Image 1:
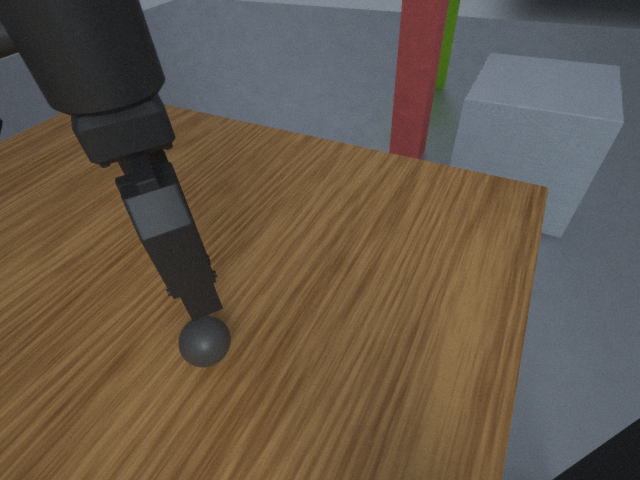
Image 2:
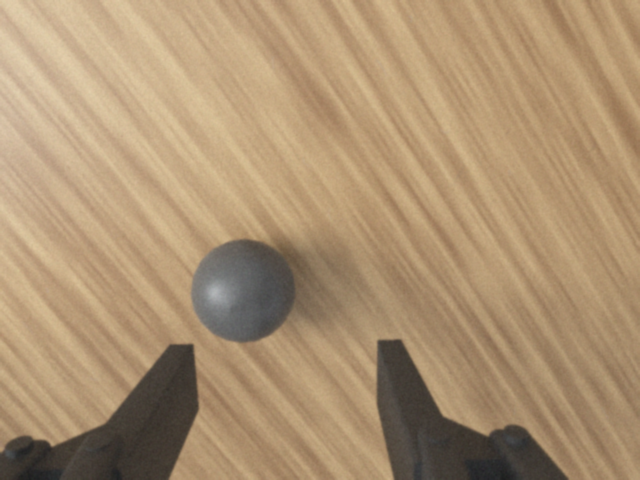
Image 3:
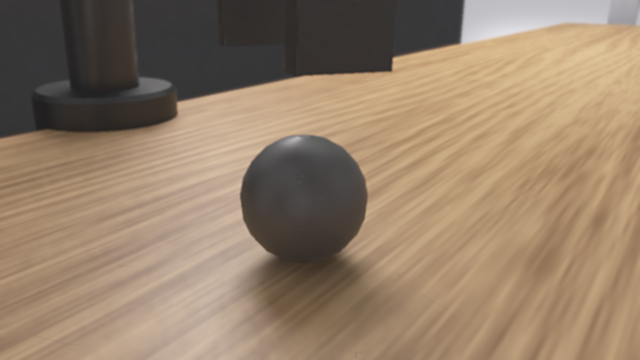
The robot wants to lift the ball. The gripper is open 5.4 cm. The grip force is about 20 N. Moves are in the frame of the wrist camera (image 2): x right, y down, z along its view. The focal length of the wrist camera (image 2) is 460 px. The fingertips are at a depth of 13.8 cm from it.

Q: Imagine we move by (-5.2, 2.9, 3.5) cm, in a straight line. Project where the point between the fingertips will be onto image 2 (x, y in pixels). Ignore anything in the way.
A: (156, 425)

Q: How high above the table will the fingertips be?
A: 3.9 cm

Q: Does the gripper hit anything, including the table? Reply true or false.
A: false

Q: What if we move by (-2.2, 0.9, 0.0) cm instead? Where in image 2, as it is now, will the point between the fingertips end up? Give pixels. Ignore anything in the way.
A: (212, 406)

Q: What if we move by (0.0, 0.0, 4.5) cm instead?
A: (295, 342)
